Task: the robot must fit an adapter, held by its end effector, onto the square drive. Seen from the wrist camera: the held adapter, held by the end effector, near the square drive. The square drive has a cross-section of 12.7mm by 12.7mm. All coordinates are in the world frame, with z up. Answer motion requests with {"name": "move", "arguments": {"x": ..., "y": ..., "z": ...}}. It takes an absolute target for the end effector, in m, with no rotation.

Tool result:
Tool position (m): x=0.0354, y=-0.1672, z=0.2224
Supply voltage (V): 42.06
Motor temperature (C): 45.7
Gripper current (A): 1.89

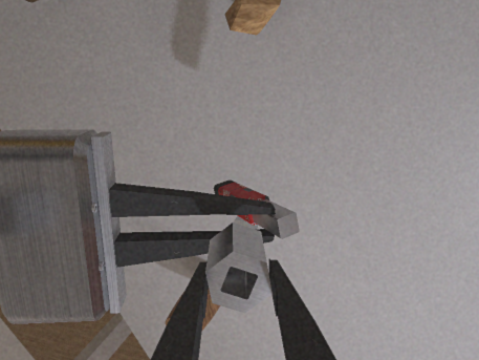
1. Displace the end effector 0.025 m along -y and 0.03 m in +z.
{"name": "move", "arguments": {"x": 0.0354, "y": -0.1922, "z": 0.2524}}
